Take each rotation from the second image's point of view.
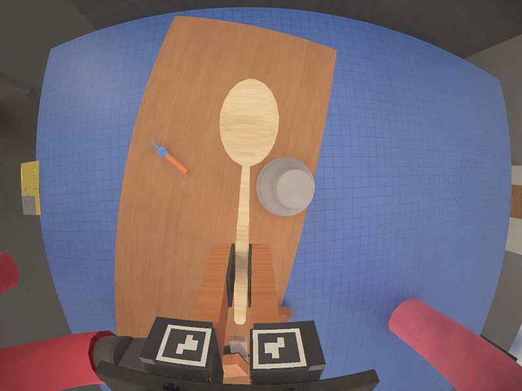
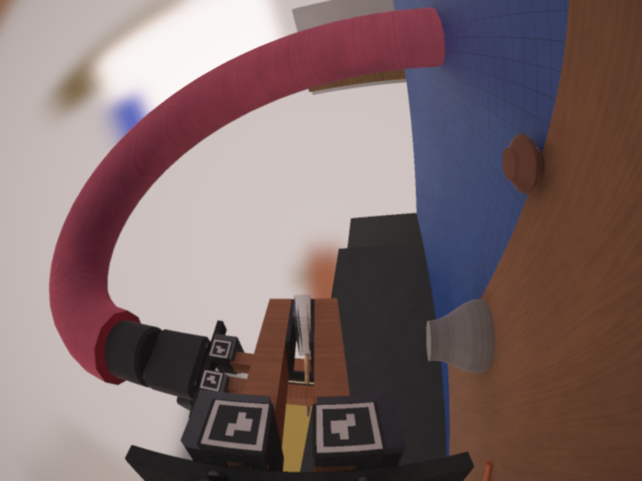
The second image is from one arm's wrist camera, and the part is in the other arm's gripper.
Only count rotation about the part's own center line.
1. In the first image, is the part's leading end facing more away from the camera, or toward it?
Away
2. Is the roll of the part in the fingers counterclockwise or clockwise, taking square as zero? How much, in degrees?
Counterclockwise, 5°
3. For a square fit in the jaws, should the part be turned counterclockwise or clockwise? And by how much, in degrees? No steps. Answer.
Clockwise, 5°
